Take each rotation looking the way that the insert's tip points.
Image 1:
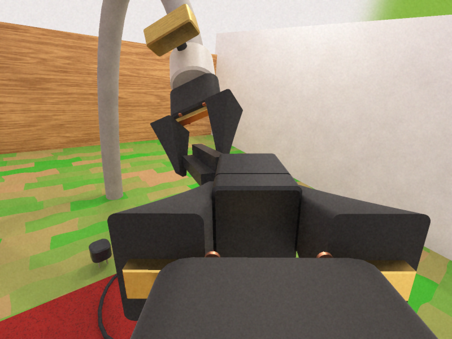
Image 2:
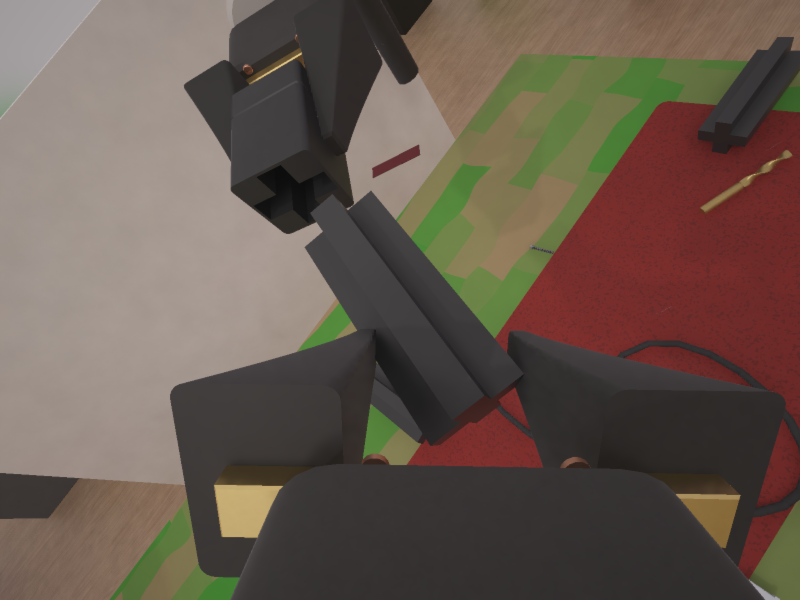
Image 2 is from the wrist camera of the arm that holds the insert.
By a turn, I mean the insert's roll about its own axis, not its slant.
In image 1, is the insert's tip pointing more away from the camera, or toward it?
Toward
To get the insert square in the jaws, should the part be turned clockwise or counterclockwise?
Clockwise
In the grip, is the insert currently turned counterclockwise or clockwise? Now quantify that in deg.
Counterclockwise, 24°
